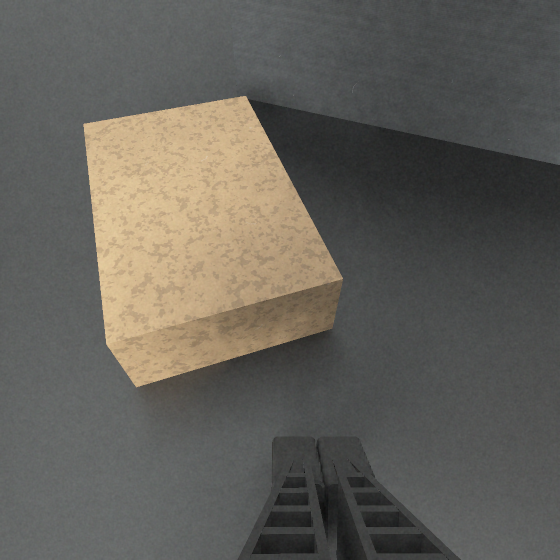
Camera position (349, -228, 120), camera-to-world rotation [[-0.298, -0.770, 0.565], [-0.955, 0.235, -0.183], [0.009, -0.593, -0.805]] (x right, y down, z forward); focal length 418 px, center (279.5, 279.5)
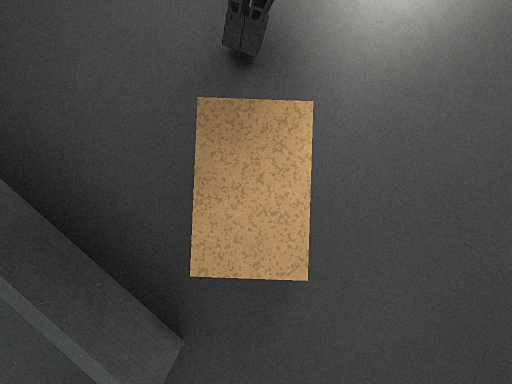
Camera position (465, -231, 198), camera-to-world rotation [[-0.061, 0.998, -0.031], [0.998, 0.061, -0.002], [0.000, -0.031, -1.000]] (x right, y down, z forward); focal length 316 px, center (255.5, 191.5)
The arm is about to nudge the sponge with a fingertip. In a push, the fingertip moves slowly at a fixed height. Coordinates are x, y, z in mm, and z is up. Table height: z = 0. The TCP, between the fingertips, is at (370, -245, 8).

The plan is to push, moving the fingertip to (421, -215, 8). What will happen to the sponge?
It slides, and turns clockwise by about 15° (seen from above).

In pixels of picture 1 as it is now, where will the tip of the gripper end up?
(166, 326)
